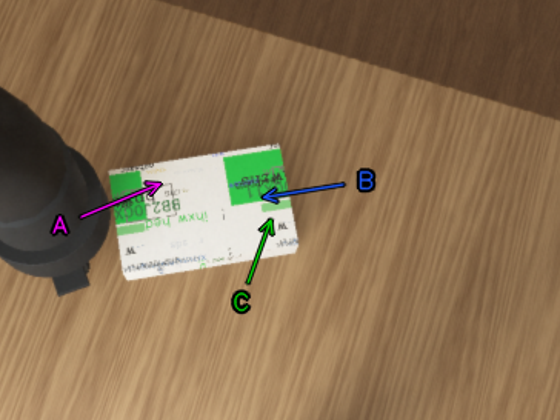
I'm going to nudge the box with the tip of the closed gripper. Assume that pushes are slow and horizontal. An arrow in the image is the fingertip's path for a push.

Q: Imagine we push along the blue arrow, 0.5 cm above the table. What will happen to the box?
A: It slides along with almost no turn.
